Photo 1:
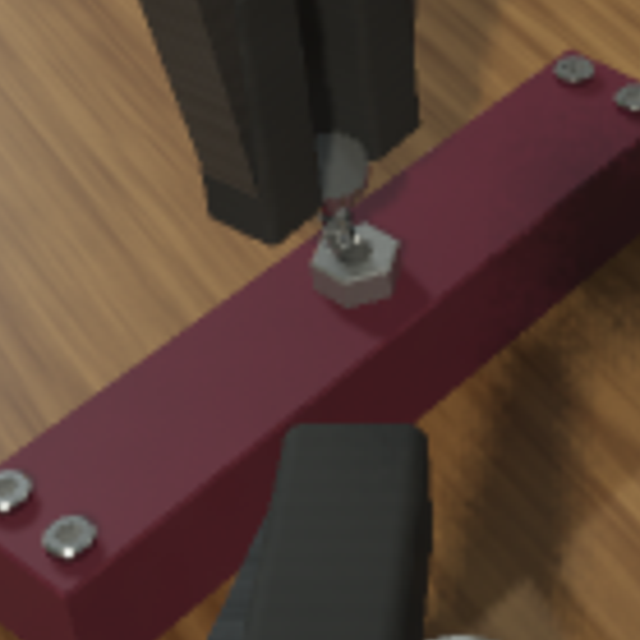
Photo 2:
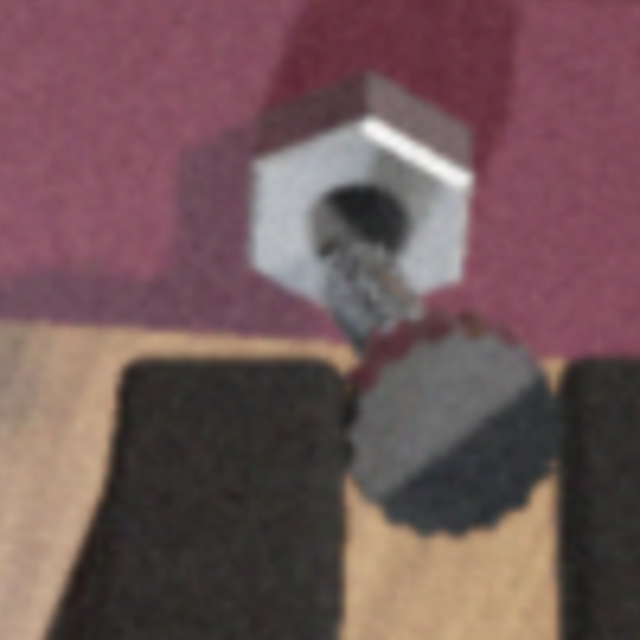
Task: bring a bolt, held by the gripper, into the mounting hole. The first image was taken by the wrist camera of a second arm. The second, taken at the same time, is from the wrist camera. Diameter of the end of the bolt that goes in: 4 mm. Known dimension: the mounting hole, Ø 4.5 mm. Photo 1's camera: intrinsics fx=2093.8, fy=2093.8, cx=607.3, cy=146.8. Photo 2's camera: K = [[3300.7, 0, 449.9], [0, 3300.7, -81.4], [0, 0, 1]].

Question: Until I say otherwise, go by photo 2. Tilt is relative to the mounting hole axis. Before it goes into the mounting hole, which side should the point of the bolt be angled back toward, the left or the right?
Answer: It should be angled back toward the right.
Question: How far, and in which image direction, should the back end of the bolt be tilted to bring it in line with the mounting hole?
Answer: 14° to the left
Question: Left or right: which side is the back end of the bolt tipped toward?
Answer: Right
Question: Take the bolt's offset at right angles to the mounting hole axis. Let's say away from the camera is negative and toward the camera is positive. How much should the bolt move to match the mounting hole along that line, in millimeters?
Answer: +2.5 mm
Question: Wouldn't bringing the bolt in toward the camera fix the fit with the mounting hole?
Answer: Yes
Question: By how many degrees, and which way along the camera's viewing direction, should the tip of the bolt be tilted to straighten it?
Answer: 16° toward the camera
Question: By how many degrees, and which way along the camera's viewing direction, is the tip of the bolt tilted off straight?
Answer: 16° away from the camera
